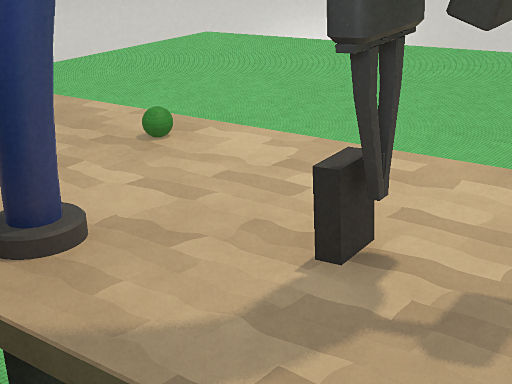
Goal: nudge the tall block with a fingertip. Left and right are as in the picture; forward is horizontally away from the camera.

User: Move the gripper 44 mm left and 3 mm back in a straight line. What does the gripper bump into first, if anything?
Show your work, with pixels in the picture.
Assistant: Path of the gripper's tip: [378, 196] to [321, 200]
Height above the table: 50 mm to 50 mm
After 16 mm, a finger hits the tall block at [358, 158].
Answer: The tall block
